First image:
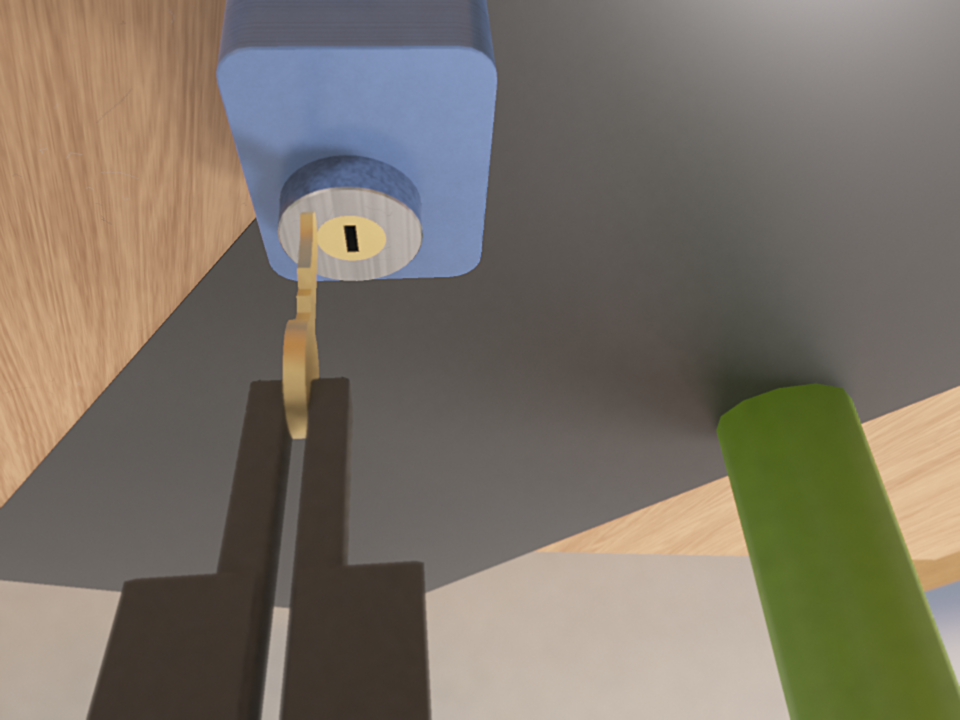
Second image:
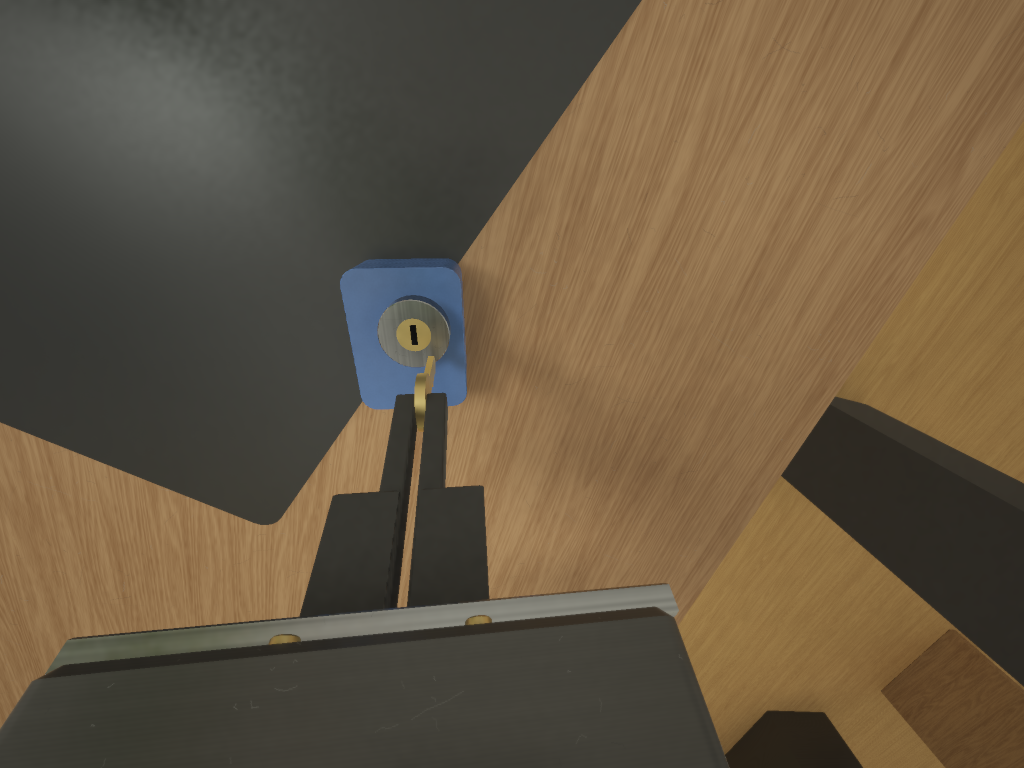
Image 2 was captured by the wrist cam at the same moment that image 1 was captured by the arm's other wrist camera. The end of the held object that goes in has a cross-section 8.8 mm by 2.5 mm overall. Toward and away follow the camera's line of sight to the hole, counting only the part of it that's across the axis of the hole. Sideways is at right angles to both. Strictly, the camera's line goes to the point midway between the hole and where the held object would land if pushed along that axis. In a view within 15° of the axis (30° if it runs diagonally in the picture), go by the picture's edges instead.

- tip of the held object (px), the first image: [309, 216]
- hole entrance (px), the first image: [351, 238]
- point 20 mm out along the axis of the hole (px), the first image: [351, 315]
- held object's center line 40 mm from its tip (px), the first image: [302, 392]
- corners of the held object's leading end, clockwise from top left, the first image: [302, 211], [314, 211], [316, 220], [303, 220]
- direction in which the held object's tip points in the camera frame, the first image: [-0.08, -0.86, 0.51]
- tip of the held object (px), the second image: [432, 362]
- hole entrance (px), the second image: [413, 335]
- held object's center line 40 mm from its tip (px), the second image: [423, 405]
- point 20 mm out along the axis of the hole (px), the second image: [407, 351]
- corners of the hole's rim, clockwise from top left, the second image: [409, 325], [415, 325], [418, 344], [411, 345]
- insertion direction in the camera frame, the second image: [-0.11, -0.42, 0.90]
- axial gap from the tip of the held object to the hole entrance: 3.7 mm
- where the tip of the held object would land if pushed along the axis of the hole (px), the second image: [433, 359]
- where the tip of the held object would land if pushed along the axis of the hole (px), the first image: [309, 202]
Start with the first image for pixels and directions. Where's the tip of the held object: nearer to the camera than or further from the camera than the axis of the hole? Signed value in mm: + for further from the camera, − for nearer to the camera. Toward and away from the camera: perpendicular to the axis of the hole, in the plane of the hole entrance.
-10.8
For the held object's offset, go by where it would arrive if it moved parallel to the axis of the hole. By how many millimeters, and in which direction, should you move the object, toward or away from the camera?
10.8 mm away from the camera
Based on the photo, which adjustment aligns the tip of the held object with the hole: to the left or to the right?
right
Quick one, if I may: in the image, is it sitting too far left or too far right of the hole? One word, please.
left
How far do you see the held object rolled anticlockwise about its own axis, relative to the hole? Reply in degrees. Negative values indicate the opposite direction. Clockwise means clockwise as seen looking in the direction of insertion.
-1
